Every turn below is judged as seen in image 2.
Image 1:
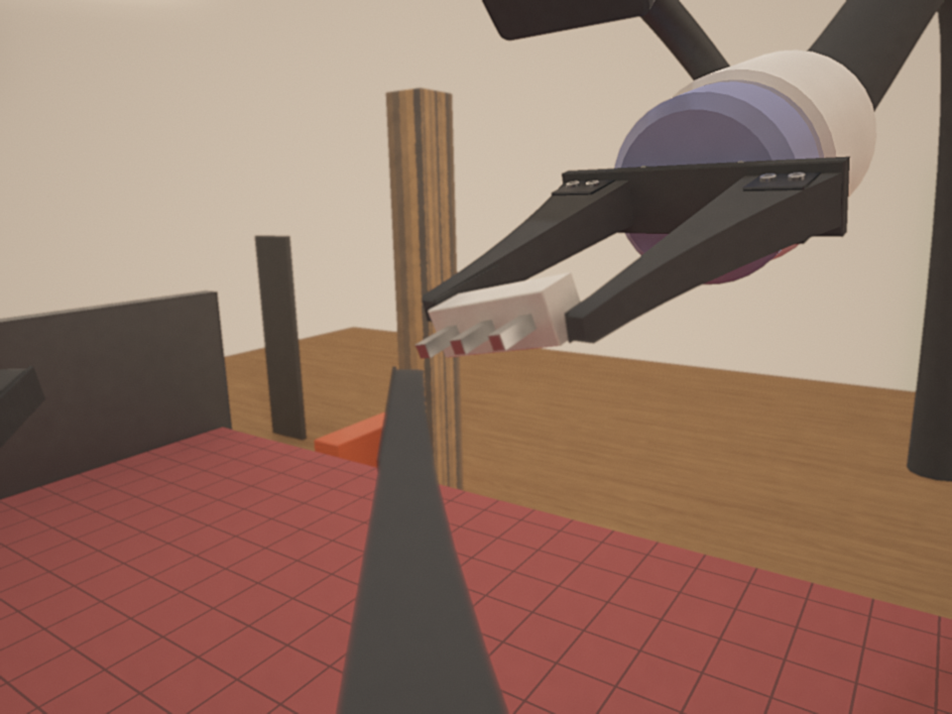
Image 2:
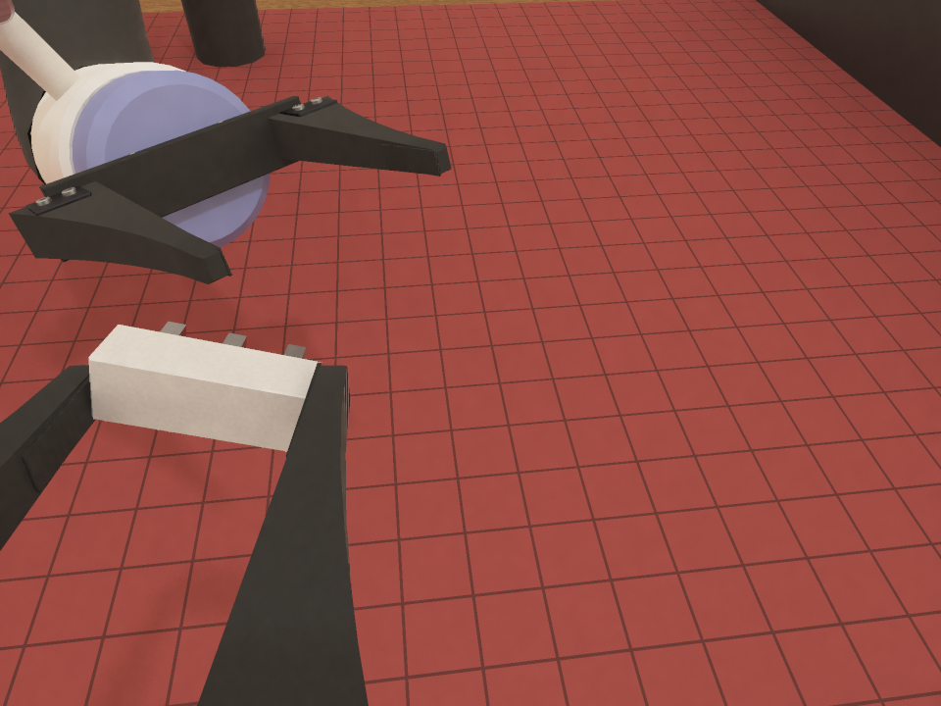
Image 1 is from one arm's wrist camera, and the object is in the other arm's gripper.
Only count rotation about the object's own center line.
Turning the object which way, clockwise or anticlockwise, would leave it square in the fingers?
Anticlockwise
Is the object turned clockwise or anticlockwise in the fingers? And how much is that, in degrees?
13° clockwise
